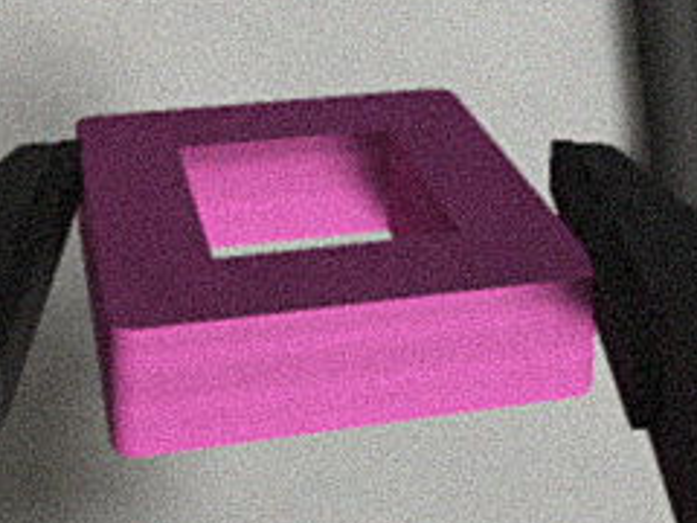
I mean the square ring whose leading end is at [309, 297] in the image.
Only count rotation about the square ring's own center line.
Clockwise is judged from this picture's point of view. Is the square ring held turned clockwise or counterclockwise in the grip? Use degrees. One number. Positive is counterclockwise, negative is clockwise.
13

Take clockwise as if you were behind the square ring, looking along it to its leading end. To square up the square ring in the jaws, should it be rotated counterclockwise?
no
